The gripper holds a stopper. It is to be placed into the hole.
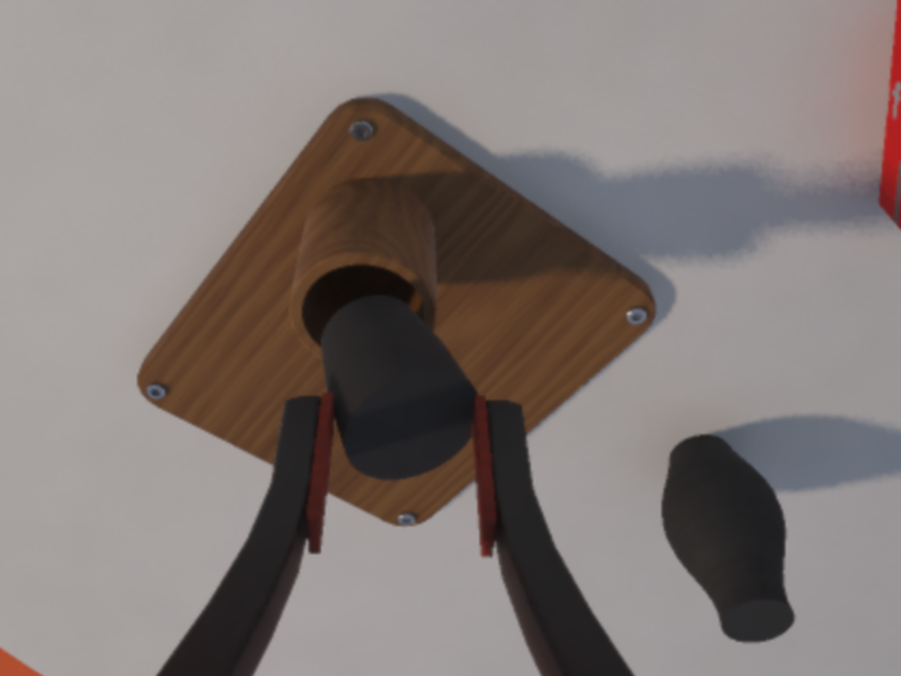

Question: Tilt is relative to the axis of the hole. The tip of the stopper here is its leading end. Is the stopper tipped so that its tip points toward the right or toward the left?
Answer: Its tip points toward the left.
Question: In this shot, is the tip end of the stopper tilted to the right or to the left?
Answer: It's tilted to the left.
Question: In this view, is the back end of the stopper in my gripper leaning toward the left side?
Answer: No
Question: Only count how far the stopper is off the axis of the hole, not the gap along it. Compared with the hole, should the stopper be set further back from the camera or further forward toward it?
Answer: Further forward
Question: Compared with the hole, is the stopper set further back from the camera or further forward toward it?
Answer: Further back
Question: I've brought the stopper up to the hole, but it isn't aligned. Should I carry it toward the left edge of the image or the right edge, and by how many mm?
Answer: The left edge, 1 mm
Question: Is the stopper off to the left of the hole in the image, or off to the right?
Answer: It's off to the right.
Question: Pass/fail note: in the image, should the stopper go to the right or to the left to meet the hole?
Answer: To the left
